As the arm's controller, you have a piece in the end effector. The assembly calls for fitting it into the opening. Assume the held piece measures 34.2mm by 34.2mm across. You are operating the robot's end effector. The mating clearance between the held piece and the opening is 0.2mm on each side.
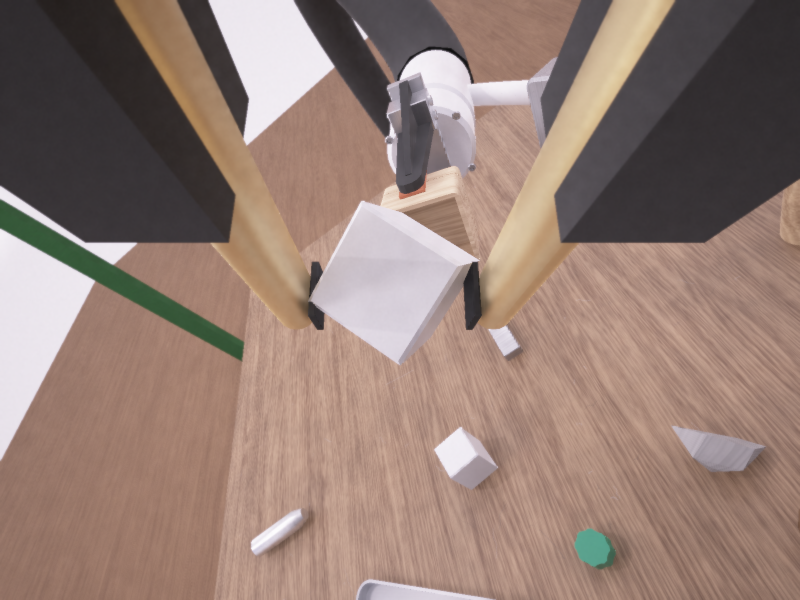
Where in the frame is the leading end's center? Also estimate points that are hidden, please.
(417, 275)
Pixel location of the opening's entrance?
(429, 240)
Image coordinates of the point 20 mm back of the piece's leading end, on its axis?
(403, 278)
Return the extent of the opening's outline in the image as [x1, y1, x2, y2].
[380, 196, 476, 277]
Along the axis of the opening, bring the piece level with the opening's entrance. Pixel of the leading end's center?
(423, 223)
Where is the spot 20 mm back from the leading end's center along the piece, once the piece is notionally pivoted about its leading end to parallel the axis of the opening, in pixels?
(413, 310)
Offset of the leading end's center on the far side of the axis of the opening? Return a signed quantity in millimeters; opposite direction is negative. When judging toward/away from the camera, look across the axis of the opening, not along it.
-8.7
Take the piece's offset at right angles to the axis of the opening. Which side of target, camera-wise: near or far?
Near.
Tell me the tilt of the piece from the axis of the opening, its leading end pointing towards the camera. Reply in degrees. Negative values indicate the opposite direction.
-32
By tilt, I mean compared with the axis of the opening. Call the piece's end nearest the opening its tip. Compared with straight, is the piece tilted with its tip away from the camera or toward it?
It's tilted with its tip away from the camera.
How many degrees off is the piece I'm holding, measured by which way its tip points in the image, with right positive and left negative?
13°
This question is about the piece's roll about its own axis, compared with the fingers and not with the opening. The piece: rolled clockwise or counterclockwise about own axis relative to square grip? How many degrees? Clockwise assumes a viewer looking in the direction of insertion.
31° clockwise
